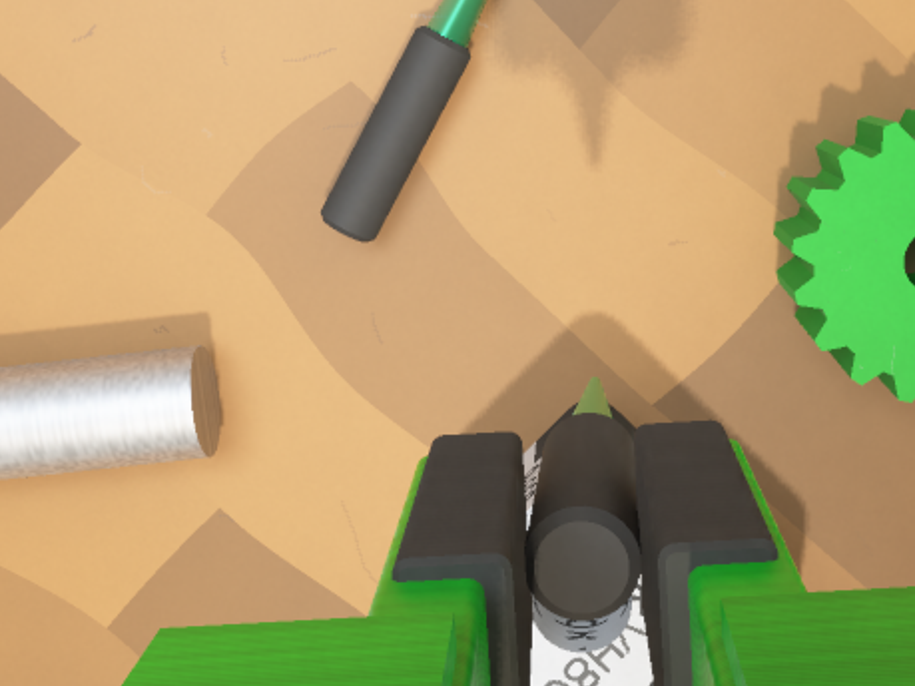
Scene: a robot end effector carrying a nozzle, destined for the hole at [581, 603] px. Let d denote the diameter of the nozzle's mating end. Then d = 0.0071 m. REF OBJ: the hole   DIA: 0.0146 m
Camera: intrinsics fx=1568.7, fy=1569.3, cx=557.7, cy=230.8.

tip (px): (595, 382)
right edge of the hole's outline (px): (631, 602)
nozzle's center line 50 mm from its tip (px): (587, 493)
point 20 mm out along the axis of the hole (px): (581, 658)
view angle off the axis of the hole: 20°
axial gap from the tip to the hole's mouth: 20 mm
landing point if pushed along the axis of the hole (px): (593, 351)
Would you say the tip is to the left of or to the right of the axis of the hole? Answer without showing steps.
right
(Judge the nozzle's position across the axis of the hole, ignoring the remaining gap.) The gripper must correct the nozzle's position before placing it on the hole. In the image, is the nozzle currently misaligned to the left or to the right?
To the right
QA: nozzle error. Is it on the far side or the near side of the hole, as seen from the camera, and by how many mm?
Near side, 37 mm
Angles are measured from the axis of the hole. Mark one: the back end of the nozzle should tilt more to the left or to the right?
right
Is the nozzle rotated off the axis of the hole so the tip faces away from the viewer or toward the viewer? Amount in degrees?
0°
